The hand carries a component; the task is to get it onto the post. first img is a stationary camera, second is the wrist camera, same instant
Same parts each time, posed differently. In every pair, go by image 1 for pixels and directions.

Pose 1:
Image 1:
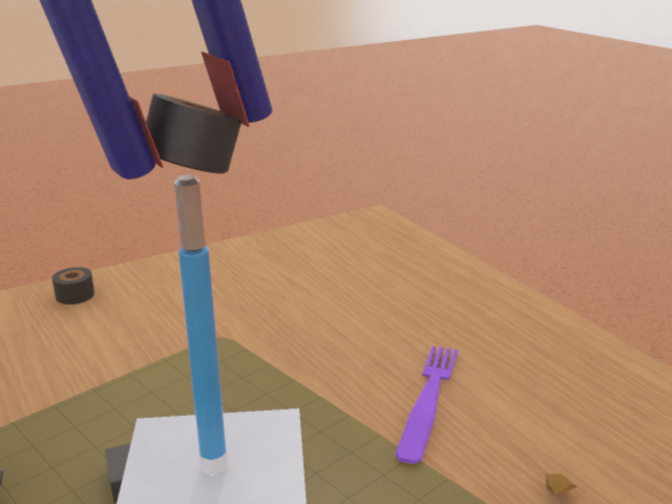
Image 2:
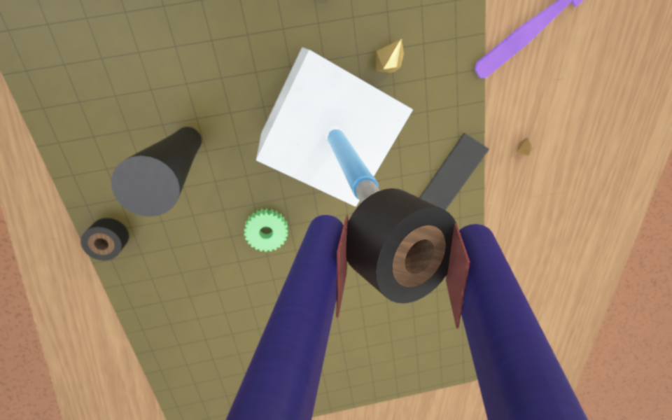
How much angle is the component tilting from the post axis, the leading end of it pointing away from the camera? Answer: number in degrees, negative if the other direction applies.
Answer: -9
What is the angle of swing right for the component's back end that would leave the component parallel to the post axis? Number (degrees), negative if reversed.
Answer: -20
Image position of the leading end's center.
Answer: (183, 160)
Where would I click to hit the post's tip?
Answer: (186, 177)
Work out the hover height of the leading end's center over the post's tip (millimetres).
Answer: 7.2 mm

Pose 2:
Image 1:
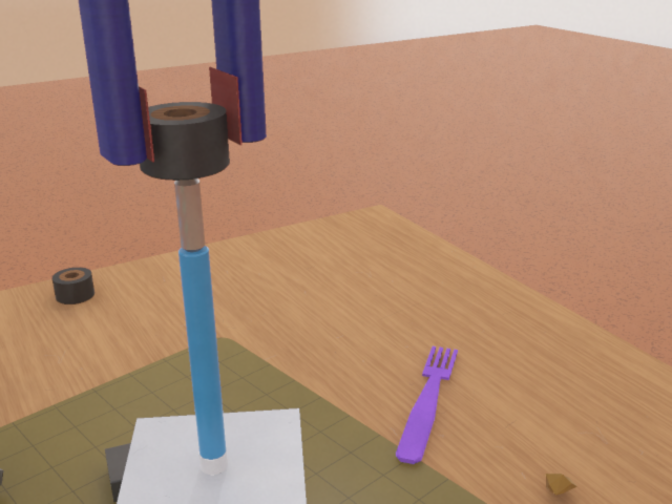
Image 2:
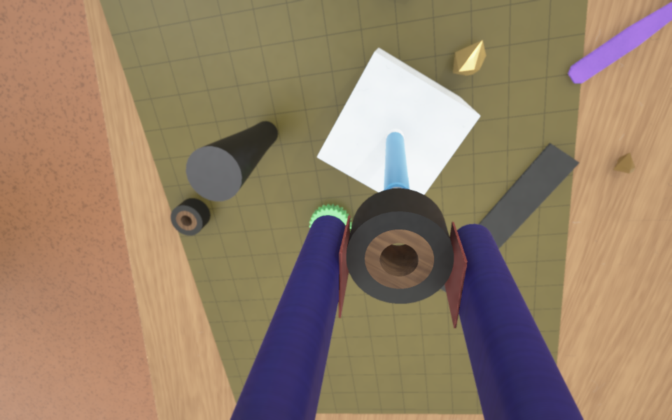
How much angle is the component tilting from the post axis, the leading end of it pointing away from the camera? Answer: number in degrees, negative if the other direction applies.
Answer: 0
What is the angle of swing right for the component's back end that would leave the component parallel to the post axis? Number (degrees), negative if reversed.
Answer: 0
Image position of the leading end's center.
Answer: (185, 166)
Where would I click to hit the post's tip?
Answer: (186, 177)
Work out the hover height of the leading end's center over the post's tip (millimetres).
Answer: 4.2 mm

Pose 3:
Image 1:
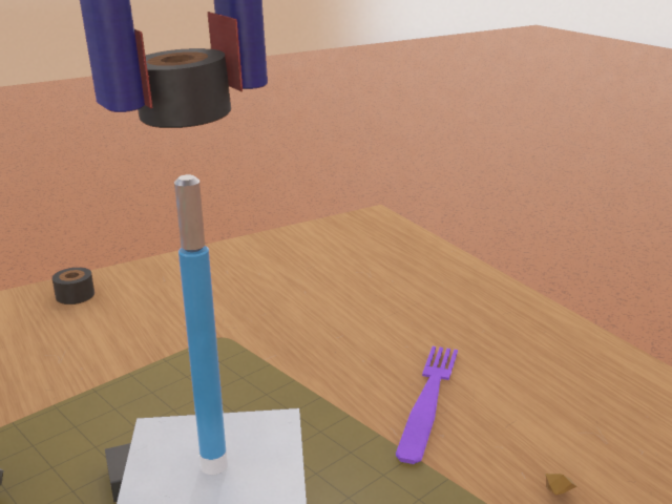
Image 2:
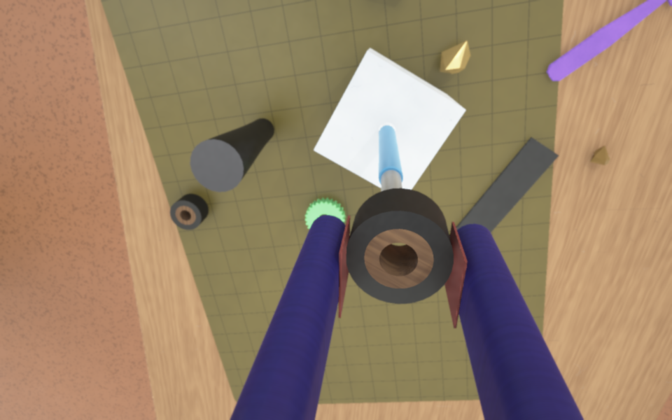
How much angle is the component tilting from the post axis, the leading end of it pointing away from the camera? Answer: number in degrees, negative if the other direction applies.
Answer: 1
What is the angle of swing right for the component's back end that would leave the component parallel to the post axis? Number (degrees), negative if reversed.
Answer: 3
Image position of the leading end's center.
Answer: (186, 115)
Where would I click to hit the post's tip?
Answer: (186, 177)
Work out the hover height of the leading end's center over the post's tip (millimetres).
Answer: 23.0 mm

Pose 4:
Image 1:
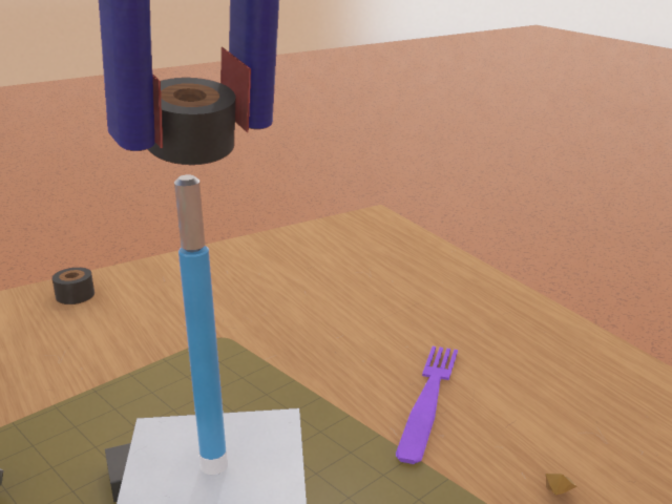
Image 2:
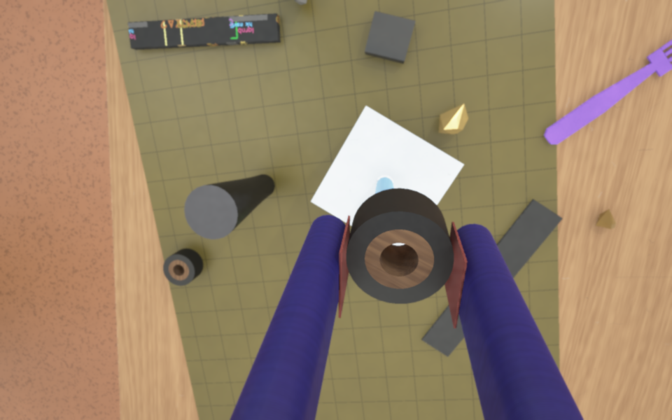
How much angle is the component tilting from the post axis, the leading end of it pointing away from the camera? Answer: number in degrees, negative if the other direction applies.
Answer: 11
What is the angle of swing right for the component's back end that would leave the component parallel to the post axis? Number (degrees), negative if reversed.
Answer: -4
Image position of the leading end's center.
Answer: (190, 145)
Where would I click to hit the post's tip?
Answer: (186, 177)
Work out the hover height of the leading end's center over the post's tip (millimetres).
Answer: 10.0 mm
